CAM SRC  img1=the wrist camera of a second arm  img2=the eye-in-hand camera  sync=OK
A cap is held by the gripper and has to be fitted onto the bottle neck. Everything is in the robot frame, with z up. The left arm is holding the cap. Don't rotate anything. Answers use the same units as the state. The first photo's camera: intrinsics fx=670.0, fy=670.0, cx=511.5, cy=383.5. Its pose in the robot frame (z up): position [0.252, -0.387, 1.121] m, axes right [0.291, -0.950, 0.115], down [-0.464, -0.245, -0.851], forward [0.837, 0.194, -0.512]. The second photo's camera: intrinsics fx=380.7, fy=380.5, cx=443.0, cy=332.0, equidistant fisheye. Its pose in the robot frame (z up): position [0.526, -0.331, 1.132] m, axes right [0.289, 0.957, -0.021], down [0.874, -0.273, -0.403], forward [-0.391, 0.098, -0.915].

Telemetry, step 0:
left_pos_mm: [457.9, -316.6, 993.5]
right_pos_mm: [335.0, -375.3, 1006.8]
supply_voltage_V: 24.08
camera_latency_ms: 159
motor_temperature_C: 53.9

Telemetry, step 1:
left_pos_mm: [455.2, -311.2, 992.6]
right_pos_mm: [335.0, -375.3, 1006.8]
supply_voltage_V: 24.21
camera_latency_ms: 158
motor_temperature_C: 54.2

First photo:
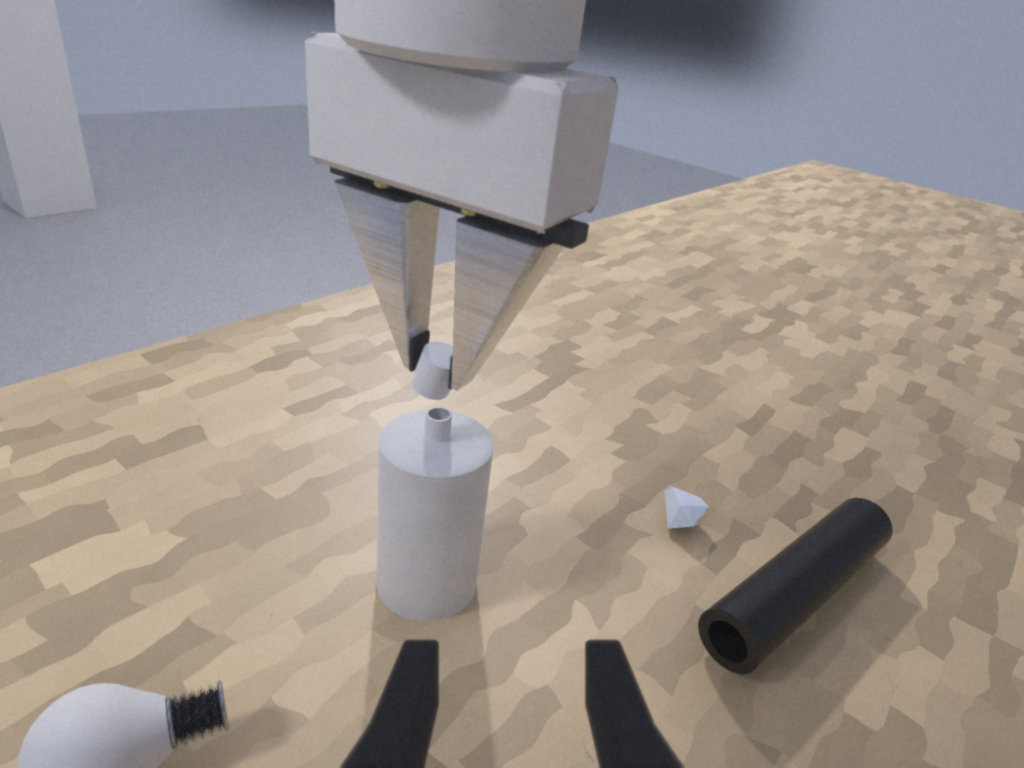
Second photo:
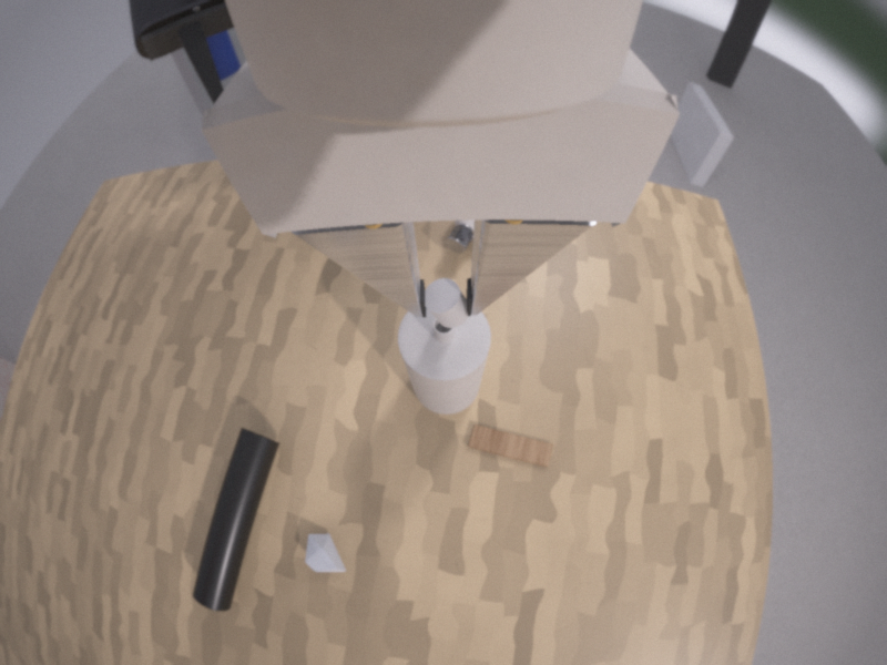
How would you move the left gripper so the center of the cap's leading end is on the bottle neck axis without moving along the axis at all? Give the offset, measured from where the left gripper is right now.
[-0.5, -4.4, 0.0]
